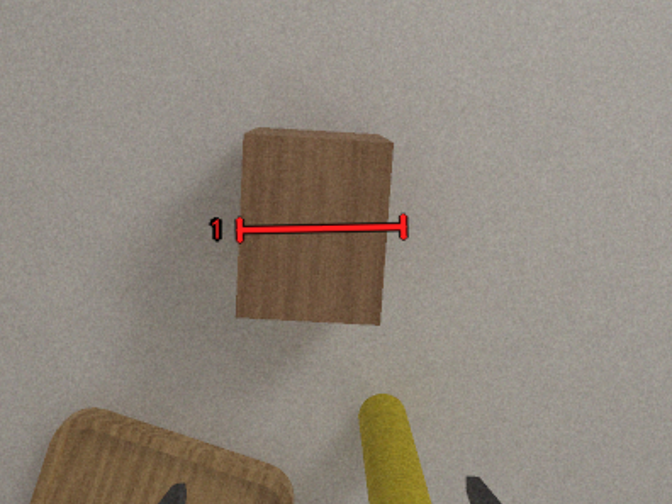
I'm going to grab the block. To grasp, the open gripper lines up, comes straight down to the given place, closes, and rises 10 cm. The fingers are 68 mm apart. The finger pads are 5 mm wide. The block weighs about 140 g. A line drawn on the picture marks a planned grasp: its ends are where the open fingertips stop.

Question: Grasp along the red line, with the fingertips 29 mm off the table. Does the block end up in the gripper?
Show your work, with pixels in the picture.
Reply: Open fingertips: [239, 230] and [403, 226]
Way in: clear.
The fingers overlap it by 33 mm from their tips.
Width at the pads: 54 mm
Once gripped, the pads press on it head-on.
Weight: about 140 g
Center of mass: [313, 217], 6 mm horizontally from the middle of where it's gripped
The pads can hold that.
Answer: Yes
